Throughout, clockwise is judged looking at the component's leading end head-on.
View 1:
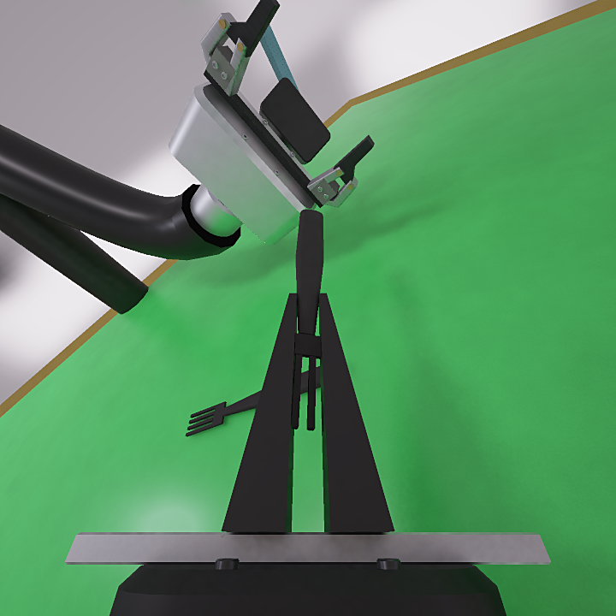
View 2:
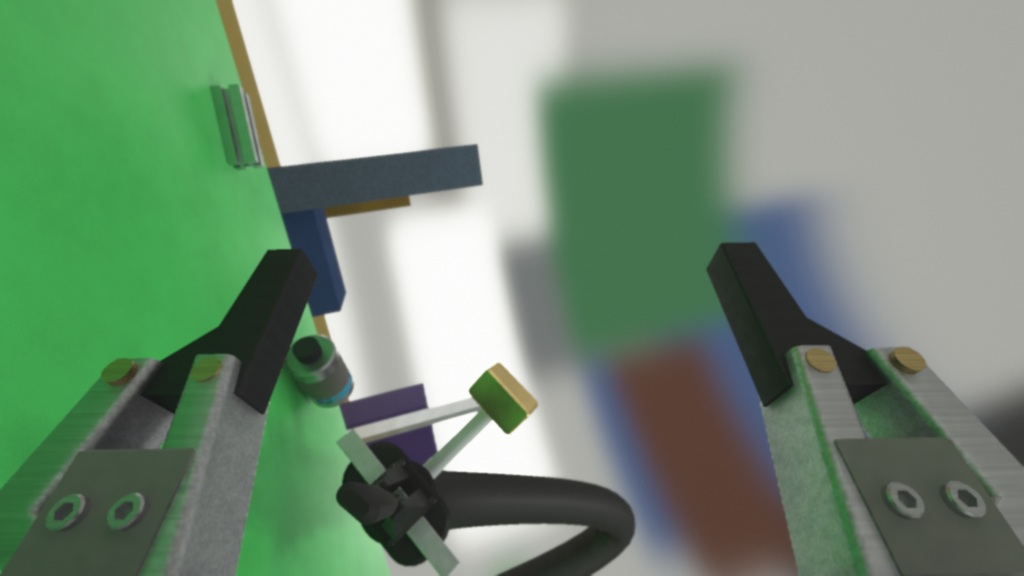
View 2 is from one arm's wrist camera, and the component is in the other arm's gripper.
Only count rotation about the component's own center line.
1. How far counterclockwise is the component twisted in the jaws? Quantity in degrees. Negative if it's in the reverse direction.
10
